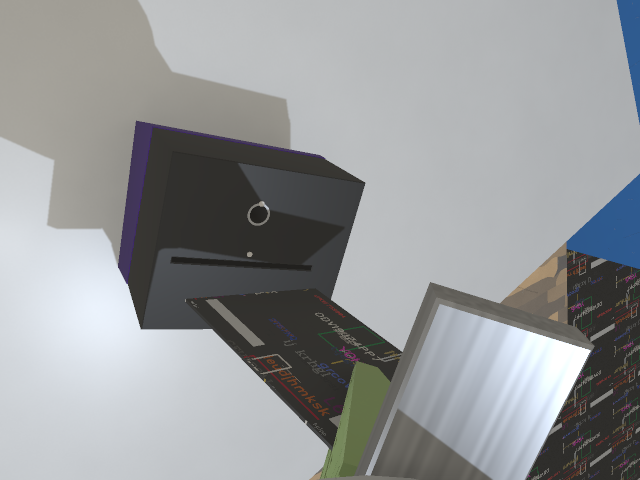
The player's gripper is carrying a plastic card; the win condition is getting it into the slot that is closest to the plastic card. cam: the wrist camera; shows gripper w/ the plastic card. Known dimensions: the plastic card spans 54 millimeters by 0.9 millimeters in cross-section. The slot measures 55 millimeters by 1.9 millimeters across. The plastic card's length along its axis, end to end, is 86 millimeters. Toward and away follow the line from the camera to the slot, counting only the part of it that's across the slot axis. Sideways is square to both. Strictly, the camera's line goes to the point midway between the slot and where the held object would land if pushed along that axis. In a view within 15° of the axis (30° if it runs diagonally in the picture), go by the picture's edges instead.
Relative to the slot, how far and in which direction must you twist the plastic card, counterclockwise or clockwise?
Twist it 2° counterclockwise.

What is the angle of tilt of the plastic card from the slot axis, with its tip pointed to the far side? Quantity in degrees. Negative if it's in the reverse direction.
-12

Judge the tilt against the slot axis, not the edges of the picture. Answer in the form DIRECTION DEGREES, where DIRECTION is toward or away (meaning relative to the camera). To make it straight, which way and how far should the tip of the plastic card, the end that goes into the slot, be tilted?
away 12
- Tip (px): [256, 293]
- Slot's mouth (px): [246, 264]
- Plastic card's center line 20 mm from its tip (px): [293, 324]
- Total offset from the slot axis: 3 mm
